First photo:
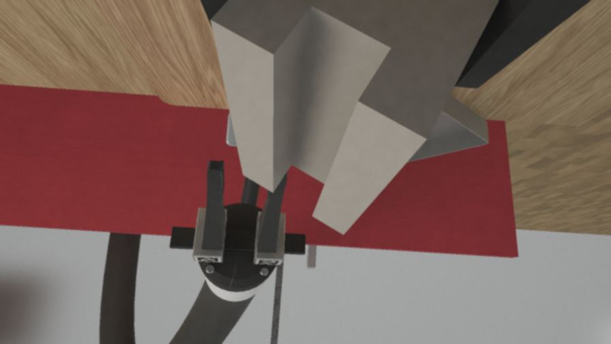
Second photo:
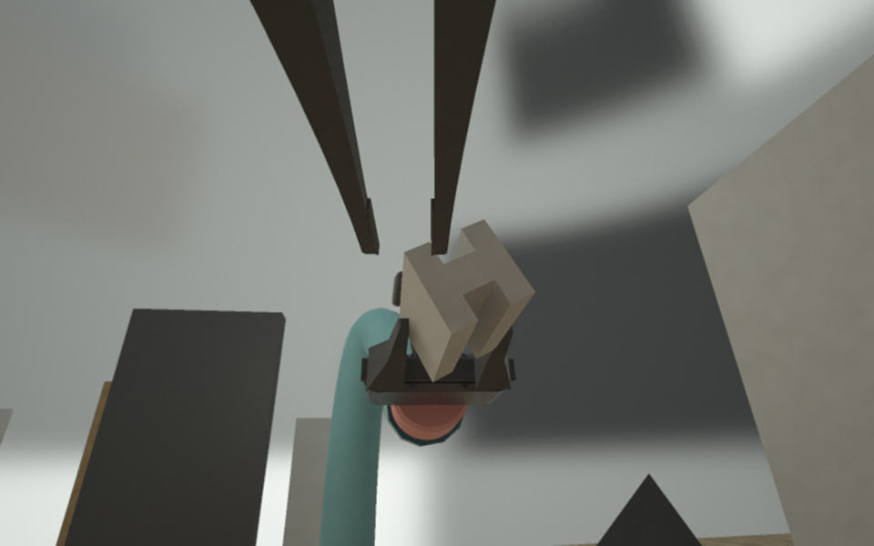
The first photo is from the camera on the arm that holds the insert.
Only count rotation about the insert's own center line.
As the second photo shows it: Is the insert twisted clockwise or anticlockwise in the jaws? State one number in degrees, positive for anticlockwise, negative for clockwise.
+27.3

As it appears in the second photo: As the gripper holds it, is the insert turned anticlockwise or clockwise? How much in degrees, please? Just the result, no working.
Anticlockwise, 27.3 degrees

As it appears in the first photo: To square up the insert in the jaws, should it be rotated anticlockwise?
Yes
